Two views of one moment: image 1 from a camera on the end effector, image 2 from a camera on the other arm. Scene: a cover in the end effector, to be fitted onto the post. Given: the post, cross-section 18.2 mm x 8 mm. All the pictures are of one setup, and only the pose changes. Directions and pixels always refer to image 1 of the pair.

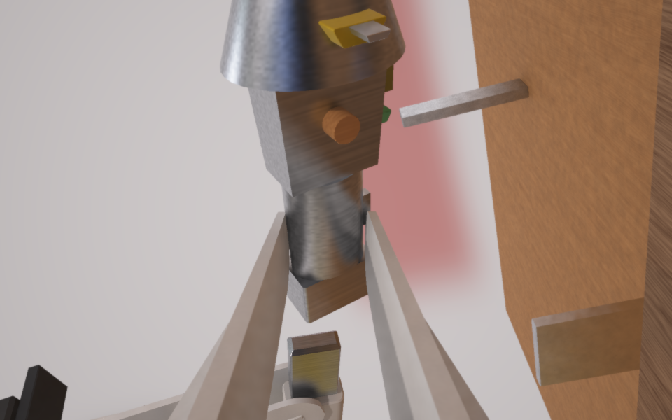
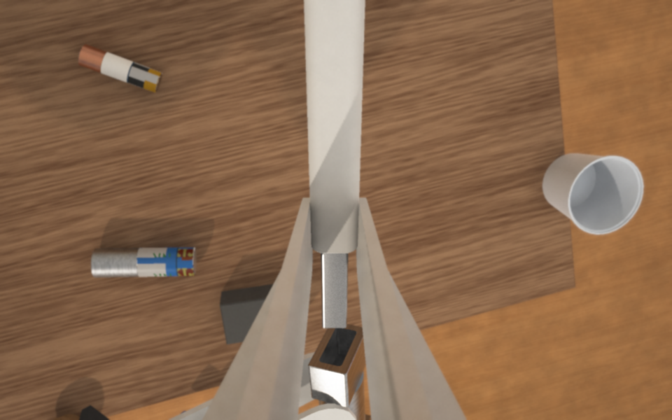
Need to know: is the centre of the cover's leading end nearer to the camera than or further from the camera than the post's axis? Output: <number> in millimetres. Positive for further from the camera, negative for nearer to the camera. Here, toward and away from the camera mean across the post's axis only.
3
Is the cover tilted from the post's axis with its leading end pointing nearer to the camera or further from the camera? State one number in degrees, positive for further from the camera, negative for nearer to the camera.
-2
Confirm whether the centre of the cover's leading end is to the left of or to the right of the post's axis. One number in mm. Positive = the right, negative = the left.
5
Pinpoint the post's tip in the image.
(314, 340)
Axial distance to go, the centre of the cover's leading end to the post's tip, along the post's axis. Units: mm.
23 mm

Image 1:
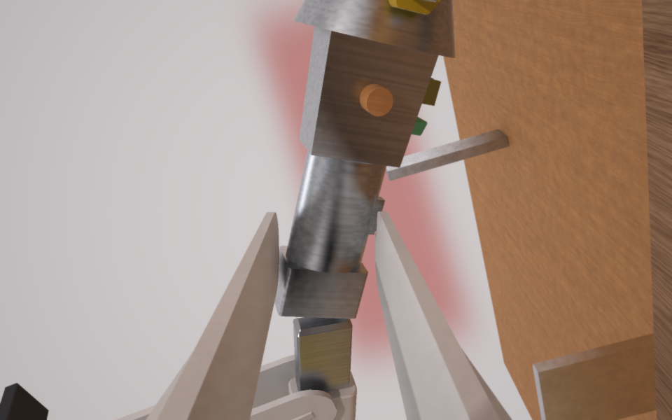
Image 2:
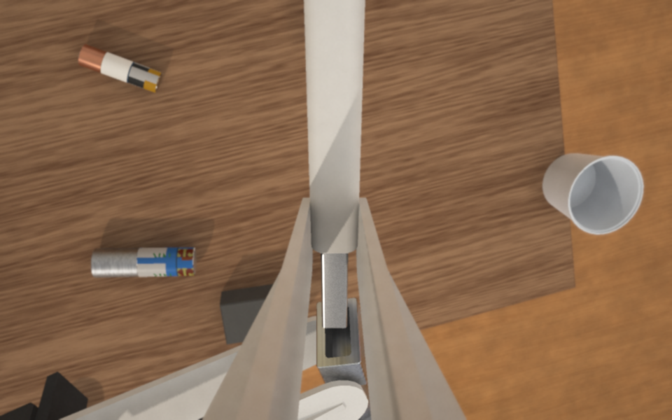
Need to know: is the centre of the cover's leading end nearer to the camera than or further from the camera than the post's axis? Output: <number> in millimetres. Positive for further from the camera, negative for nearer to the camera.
0
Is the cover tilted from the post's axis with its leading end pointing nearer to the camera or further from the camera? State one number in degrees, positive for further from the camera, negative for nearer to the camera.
-14
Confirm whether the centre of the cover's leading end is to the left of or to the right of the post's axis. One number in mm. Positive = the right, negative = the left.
-3
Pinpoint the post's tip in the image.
(322, 319)
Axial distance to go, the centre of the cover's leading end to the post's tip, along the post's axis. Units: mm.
6 mm

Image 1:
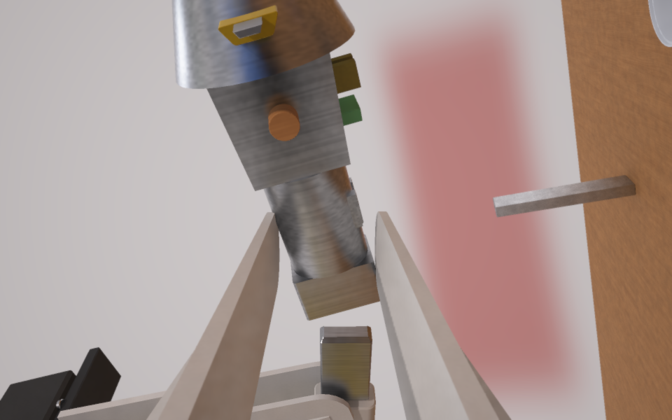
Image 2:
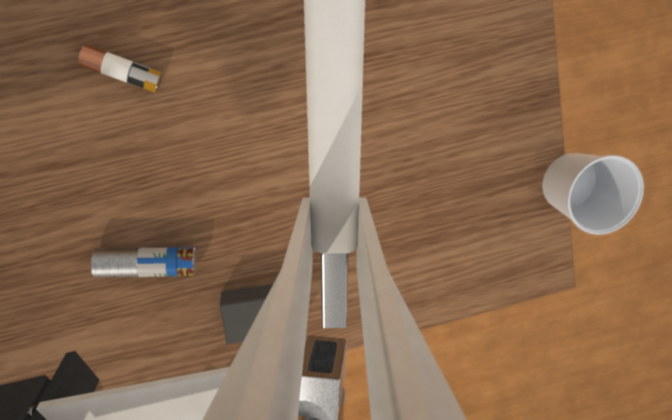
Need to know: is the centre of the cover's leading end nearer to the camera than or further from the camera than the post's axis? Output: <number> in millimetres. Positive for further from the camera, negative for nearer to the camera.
-4
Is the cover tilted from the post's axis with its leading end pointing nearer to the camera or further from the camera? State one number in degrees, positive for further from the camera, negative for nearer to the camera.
3
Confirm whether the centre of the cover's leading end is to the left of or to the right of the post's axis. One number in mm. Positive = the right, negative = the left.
-1
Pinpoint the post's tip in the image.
(345, 331)
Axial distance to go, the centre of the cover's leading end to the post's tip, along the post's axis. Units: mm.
20 mm
